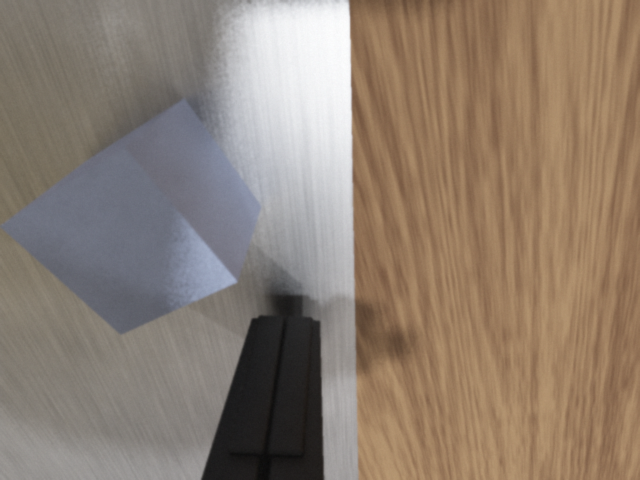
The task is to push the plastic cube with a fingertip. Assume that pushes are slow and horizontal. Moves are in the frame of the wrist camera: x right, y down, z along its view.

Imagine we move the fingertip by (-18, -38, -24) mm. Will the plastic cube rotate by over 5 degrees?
Yes
